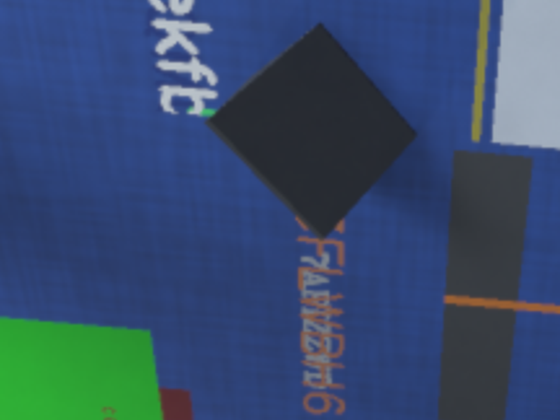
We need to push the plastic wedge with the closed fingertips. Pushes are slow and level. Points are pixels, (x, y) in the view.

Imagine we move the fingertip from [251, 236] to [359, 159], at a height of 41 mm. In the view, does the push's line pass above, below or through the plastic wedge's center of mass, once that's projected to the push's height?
Below it

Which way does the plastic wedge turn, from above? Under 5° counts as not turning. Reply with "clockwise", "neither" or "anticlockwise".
anticlockwise
